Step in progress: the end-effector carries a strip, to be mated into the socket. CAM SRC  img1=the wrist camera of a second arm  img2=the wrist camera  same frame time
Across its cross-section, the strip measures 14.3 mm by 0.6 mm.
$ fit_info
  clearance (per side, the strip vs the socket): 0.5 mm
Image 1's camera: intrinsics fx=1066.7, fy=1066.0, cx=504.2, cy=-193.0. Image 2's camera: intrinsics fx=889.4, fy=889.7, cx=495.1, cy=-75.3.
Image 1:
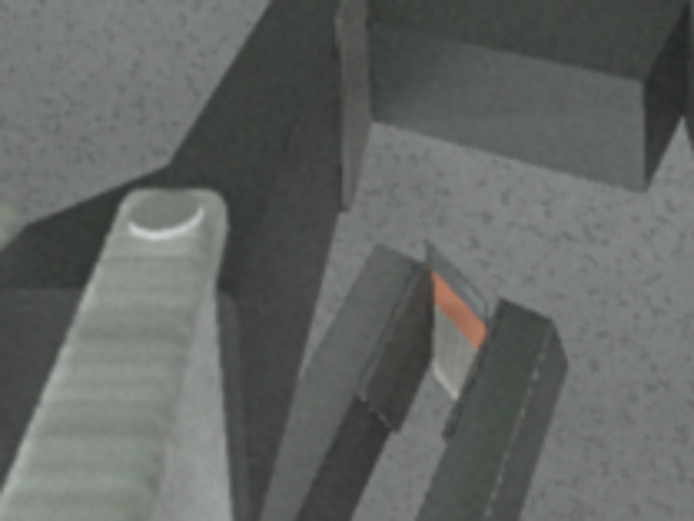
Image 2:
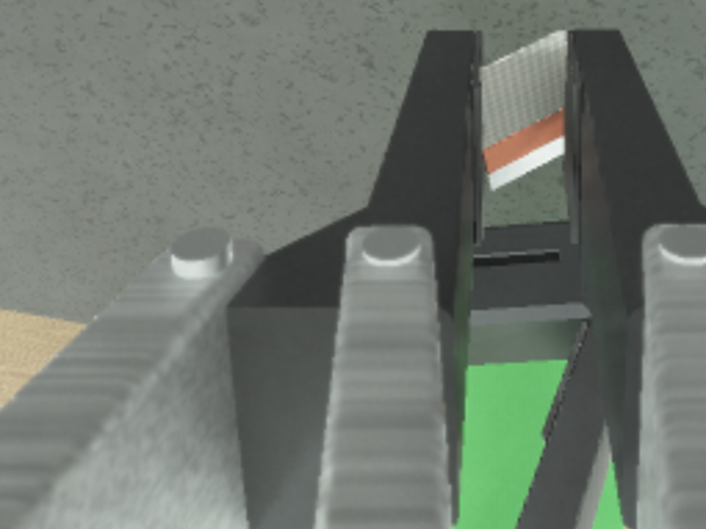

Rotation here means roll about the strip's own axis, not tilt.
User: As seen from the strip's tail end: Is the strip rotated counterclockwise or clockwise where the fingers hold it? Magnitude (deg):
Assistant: 27° counterclockwise

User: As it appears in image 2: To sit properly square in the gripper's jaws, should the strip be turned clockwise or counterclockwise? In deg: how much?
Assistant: 27° clockwise

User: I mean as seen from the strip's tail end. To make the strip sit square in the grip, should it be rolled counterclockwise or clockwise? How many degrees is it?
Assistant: 27° clockwise
